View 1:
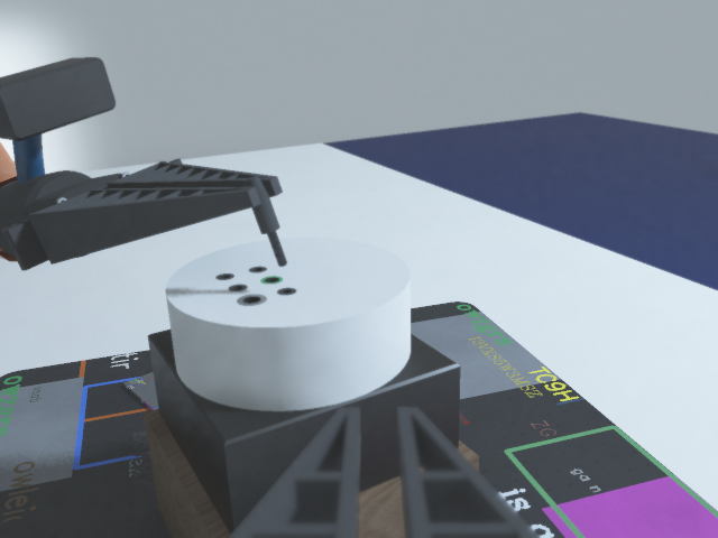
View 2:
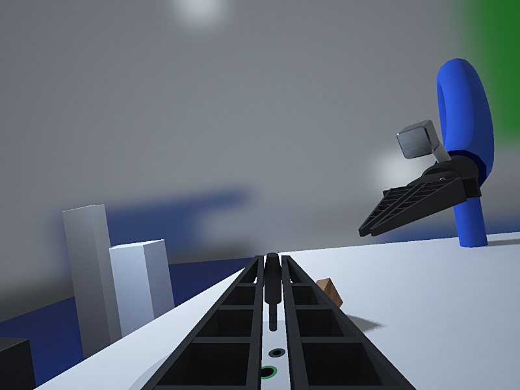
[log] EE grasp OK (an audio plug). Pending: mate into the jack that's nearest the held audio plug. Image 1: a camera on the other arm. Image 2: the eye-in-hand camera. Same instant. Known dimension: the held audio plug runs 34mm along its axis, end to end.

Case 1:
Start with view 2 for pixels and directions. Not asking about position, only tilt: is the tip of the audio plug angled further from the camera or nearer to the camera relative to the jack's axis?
Further
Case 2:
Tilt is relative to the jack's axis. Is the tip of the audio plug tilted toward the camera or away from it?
away
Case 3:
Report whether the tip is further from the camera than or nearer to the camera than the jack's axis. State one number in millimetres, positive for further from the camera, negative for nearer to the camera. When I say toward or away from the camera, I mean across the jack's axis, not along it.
-0.7
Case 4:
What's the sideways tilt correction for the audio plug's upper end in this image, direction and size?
Left, 8°
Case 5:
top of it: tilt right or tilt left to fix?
left
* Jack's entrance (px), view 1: [286, 291]
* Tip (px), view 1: [283, 265]
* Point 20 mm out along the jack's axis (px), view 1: [283, 240]
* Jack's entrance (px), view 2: [276, 352]
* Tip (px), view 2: [273, 329]
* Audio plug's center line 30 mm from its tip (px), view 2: [272, 264]
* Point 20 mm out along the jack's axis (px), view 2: [269, 306]
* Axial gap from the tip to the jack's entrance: 10.2 mm
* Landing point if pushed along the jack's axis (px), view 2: [277, 353]
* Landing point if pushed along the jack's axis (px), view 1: [285, 291]
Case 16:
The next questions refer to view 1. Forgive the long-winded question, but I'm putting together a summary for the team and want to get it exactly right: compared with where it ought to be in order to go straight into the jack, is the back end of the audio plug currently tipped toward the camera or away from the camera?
Away
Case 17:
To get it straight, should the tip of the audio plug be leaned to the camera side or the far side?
Lean it 4° to the far side.
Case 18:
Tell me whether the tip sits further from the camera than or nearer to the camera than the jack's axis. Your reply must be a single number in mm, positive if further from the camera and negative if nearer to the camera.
0.5
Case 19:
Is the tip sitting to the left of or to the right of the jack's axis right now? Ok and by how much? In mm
Left, 0.5 mm
